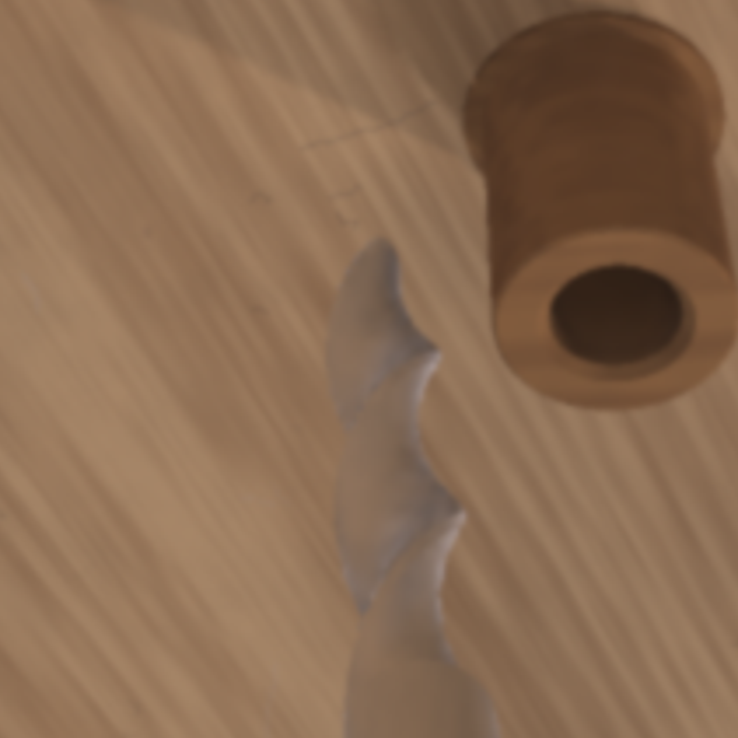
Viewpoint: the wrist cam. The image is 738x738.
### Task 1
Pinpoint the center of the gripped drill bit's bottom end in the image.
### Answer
x=376, y=286
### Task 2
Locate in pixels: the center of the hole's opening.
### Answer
x=616, y=324
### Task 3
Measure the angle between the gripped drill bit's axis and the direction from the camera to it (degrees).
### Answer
26
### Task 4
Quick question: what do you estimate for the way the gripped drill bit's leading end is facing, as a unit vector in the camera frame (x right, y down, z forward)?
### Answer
[-0.05, -0.24, 0.97]
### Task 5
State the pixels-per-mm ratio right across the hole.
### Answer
10.6
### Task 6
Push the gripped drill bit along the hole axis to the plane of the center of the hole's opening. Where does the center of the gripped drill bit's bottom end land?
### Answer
x=376, y=267
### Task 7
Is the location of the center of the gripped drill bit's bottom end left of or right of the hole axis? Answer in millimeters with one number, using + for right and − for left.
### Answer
-22
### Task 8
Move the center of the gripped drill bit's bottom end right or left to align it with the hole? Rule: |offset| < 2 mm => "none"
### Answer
Right
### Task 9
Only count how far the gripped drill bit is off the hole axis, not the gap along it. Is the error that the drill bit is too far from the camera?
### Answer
No
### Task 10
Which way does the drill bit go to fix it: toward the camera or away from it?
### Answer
Away from the camera, 8 mm.
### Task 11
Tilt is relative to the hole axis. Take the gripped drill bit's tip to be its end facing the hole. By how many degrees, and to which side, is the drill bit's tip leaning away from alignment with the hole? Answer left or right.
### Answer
4 degrees, left
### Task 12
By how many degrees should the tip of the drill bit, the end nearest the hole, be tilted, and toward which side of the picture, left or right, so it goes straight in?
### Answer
4° to the right
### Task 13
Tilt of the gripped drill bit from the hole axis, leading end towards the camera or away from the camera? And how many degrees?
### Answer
16 degrees away
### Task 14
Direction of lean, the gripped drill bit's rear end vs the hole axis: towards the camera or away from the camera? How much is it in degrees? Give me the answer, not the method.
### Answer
16 degrees towards
